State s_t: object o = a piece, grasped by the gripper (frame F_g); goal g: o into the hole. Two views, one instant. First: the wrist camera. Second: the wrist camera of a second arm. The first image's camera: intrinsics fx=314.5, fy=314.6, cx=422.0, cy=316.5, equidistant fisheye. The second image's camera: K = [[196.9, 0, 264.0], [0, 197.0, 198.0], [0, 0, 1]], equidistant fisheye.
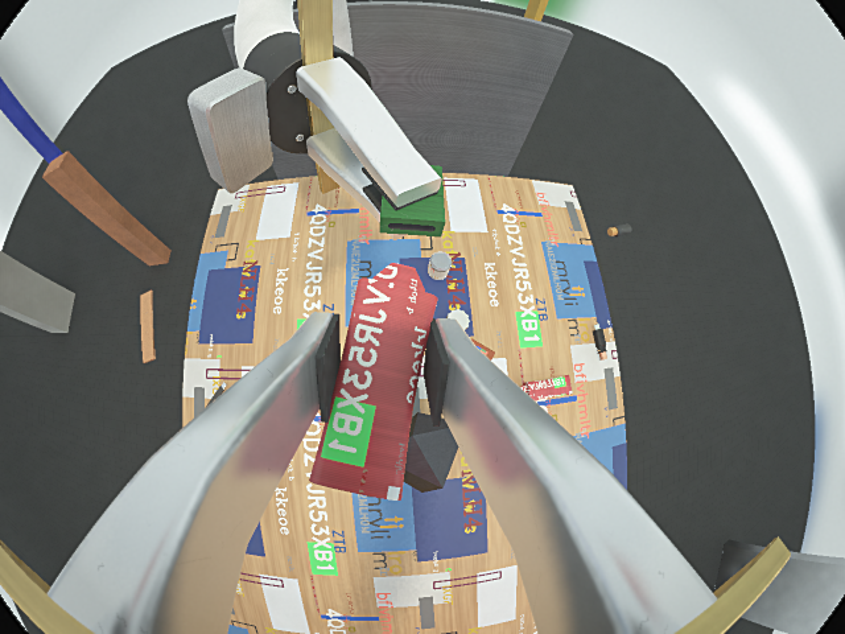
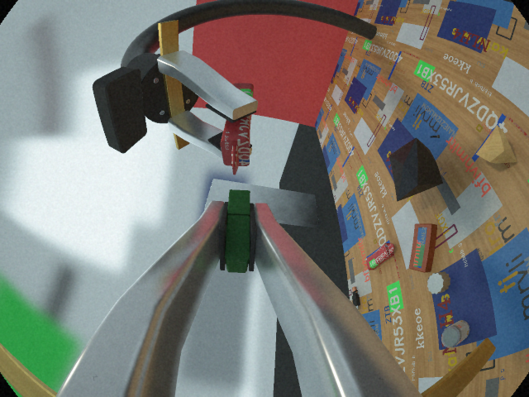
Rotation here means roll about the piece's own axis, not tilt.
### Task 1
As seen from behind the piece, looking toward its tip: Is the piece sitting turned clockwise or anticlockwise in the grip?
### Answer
clockwise
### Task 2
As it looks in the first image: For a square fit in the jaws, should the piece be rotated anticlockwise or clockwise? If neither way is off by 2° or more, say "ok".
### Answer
anticlockwise
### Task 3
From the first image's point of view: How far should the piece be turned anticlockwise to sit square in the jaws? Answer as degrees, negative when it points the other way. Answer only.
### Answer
4
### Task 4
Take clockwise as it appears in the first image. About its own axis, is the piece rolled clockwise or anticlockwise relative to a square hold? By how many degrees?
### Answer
4° clockwise
